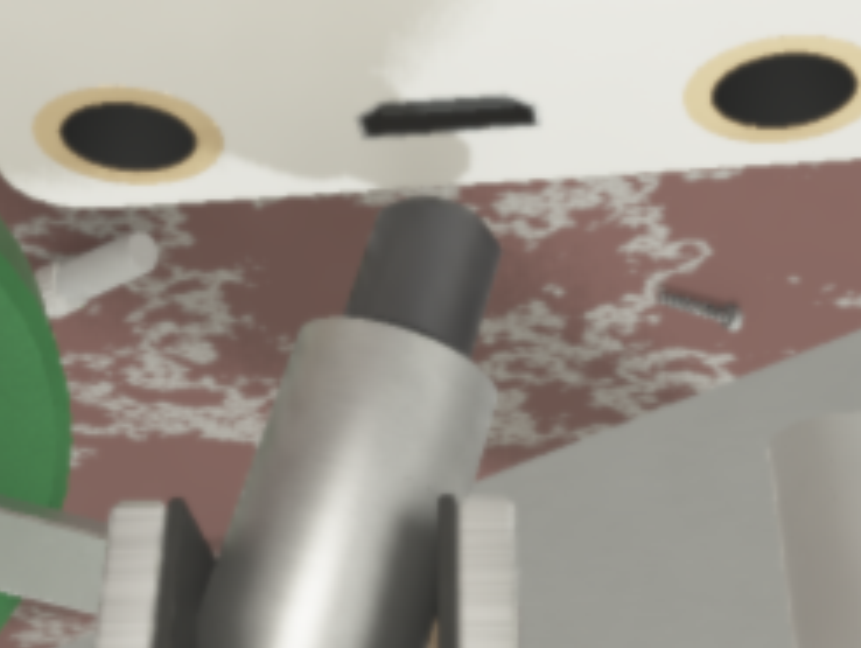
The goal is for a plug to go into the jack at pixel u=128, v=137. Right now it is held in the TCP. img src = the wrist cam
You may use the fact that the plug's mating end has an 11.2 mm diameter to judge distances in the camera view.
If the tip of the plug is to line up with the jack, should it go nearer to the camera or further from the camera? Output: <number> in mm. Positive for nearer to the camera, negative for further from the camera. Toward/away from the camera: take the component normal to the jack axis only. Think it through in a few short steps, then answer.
Tip at (444, 219), jack at (128, 137)
Gap along the axis ≈ 4.1 mm
Pushed straight in, it lands at (444, 177)
Its miss has a component of 22.7 px further from the camera
Scale that way ≈ 5.81 px/mm
Offset = 22.7 / 5.81 = 3.9 mm
So: 3.9
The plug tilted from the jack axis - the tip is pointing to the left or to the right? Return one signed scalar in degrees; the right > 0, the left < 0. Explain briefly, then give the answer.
Tip at (444, 219)
30 mm back along its center line: (335, 561)
If it were straight, that would be at (446, 575)
The difference has a component of 109.6 px to the left
At about 13.14 px/mm, that's 109.6 / 13.14 = 8.3 mm
Its back end leans asin(8.3 / 30) = 16° that way, so its tip points to the right
So: 16
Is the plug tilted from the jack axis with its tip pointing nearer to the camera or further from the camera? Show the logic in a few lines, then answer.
If it were straight, the plug would be seen about 62° from end-on
It's seen about 65° from end-on
Its back end leans 65 - 62 = 3° further from the camera, so its tip points nearer to the camera
So: Nearer
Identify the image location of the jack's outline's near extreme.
(125, 100)
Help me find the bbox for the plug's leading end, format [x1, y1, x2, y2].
[401, 195, 487, 242]
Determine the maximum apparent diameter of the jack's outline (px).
140
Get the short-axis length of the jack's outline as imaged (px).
70
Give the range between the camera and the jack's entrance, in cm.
13.9 cm
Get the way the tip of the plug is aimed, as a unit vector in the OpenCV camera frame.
[0.29, -0.78, 0.56]
